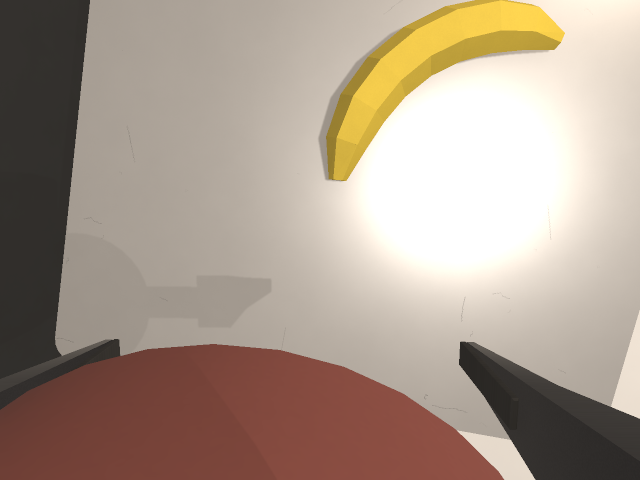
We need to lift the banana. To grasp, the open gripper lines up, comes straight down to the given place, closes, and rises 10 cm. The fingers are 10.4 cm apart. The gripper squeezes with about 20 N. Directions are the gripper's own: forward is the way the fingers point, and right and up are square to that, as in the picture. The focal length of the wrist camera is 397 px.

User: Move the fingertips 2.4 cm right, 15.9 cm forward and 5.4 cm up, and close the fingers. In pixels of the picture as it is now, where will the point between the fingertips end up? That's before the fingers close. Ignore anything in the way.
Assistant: [342, 182]

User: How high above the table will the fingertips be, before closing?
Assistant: 1.0 cm

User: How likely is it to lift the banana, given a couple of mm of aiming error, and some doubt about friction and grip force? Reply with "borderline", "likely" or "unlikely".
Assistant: unlikely

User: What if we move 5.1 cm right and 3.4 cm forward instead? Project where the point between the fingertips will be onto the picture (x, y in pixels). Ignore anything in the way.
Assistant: [426, 316]

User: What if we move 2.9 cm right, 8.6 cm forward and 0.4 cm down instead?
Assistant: [357, 292]
